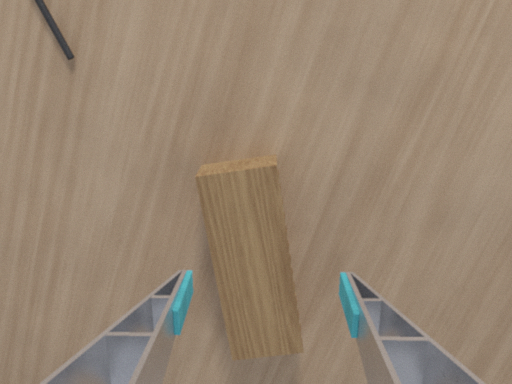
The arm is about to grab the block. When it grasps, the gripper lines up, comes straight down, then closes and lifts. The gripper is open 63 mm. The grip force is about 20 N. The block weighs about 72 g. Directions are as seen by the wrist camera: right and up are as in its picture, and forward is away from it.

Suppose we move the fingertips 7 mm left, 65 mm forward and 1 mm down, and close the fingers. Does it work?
Yes

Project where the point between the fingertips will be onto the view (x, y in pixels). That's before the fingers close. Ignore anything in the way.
[250, 260]

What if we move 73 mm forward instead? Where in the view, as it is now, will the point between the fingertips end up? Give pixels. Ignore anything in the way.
[263, 256]

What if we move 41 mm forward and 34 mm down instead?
[264, 330]

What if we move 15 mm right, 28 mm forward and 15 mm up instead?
[294, 240]
